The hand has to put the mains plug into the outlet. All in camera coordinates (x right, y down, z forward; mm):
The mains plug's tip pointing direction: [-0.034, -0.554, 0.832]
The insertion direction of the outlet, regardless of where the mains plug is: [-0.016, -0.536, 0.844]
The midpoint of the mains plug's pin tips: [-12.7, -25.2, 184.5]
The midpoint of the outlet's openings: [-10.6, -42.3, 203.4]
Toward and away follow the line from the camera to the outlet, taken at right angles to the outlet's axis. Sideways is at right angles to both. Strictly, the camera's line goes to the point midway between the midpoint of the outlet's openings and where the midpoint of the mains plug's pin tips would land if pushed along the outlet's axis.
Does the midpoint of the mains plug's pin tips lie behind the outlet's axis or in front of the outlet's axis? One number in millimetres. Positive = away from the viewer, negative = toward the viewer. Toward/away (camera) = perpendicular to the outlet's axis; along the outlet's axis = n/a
4.6
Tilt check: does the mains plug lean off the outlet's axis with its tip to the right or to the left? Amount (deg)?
Left, 1°
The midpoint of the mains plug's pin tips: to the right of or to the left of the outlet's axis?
Left
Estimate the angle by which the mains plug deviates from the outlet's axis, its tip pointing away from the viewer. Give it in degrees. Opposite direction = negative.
-1
